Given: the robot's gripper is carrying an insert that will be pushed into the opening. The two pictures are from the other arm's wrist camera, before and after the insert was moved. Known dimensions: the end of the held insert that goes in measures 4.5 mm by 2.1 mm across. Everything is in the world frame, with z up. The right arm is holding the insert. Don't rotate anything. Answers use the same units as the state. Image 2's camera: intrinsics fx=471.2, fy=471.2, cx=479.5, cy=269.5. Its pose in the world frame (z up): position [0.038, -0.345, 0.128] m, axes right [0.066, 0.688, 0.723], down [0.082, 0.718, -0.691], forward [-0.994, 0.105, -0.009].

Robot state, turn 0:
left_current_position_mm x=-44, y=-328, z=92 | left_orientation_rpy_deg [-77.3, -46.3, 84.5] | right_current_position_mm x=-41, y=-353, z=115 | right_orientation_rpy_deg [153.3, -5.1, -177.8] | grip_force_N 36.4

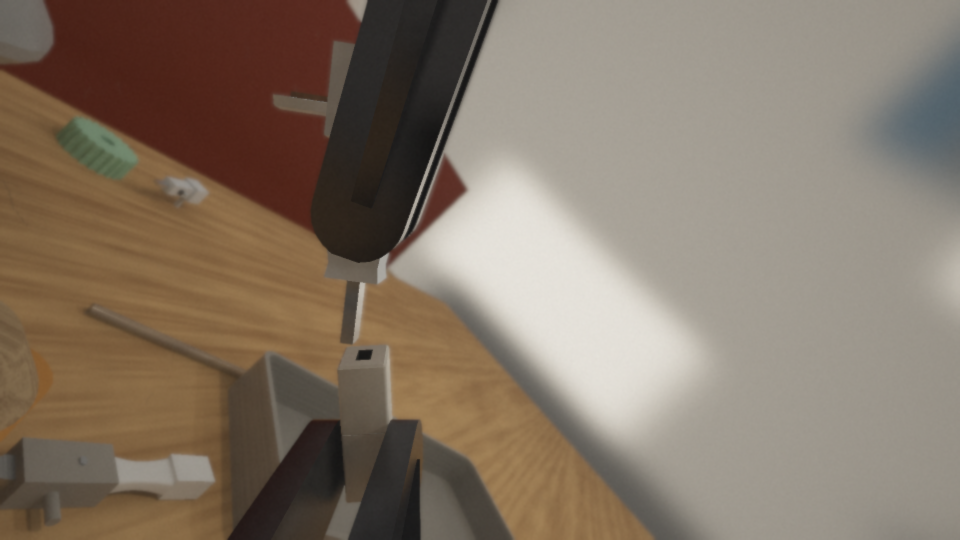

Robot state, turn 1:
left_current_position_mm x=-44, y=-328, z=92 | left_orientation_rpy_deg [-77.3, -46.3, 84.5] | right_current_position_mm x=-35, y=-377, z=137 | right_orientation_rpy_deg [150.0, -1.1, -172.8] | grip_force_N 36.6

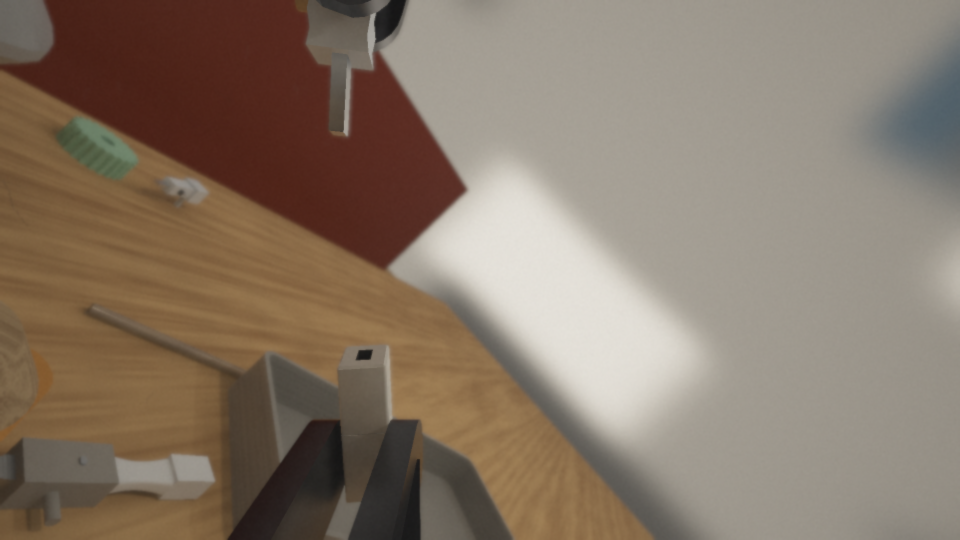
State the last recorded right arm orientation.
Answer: [150.0, -1.1, -172.8]
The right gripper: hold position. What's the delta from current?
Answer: x=0, y=0, z=0
